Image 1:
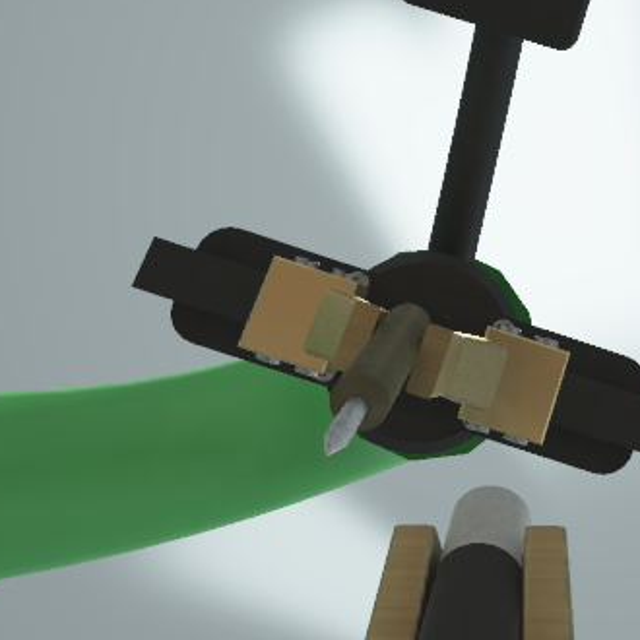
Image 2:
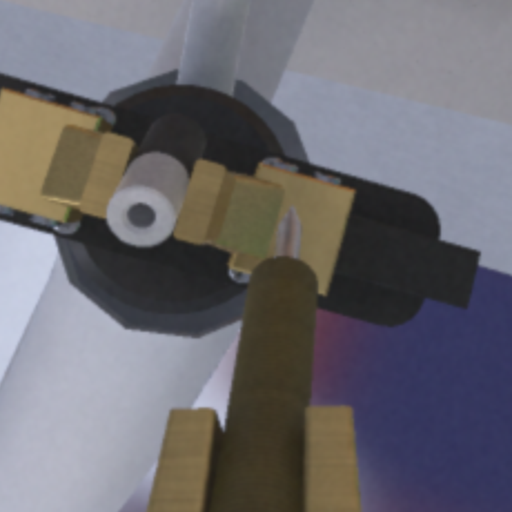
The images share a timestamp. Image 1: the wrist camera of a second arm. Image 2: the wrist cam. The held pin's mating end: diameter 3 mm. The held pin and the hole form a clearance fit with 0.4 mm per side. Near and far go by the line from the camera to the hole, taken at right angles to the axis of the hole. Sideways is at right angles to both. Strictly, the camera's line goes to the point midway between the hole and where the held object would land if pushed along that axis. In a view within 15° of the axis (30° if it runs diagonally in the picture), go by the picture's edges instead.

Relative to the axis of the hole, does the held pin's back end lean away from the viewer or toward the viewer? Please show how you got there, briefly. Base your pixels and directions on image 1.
Tip at (325, 455)
50 mm back along its center line: (409, 324)
If it were straight, that would be at (418, 299)
The difference has a component of 25.8 px away from the viewer
At about 5.34 px/mm, that's 25.8 / 5.34 = 4.8 mm
Its back end leans asin(4.8 / 50) = 6° that way, so its tip points toward the viewer
=> away
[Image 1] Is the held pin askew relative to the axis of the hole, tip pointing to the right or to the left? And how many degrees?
0°
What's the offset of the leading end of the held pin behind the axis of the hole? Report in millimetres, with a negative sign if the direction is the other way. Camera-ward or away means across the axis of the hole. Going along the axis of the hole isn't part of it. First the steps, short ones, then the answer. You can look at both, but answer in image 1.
Image 1: tip at (325, 455), hole at (491, 519)
Image 2: tip at (292, 207), hole at (140, 218)
Let g be the gap along the axis, d the offset away from image 1's camera, and s the offset to the right in image 1
s ≈ -20.1 mm
In image 1 it looks 3.4 mm out along the axis: 0.58 g - 0.8 d - 0.14 s = 3.4
In image 2 it looks -8.7 mm out along the axis: 0.54 g + 0.73 d + 0.42 s = -8.7
Solving: g = 0.3 mm, d = -0.5 mm
=> -0.5
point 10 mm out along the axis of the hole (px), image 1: (501, 469)
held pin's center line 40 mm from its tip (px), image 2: (262, 466)
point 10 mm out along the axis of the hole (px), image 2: (120, 260)
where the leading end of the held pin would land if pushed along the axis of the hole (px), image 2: (292, 206)
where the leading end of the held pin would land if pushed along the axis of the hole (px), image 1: (325, 455)
